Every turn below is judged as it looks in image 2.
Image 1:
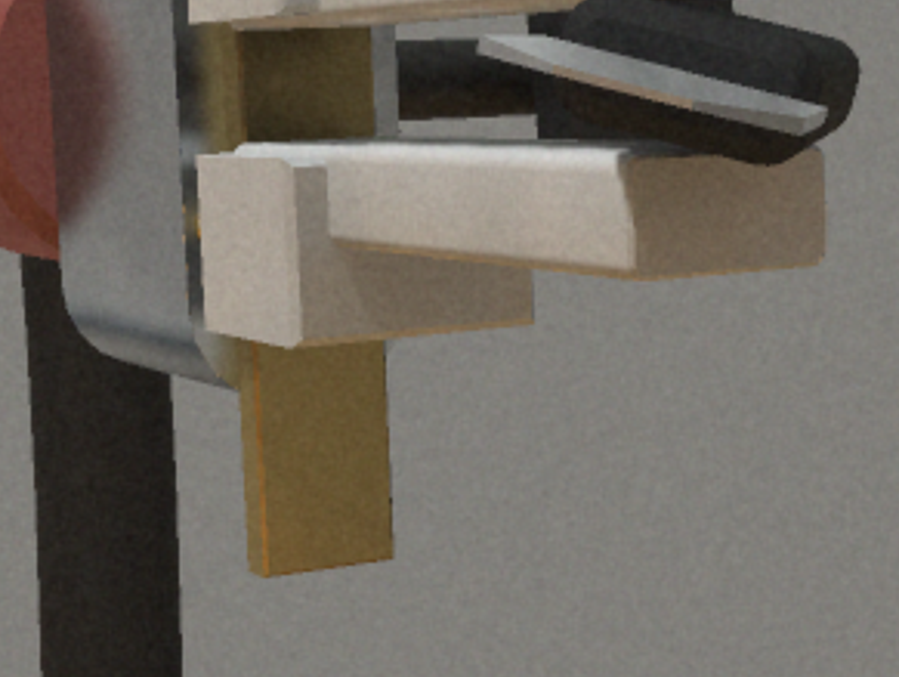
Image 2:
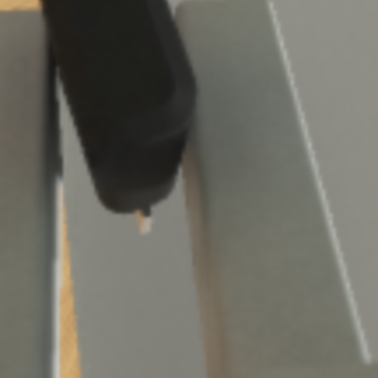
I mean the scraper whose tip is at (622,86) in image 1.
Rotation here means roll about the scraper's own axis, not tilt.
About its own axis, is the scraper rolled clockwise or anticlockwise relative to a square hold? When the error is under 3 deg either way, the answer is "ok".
anticlockwise
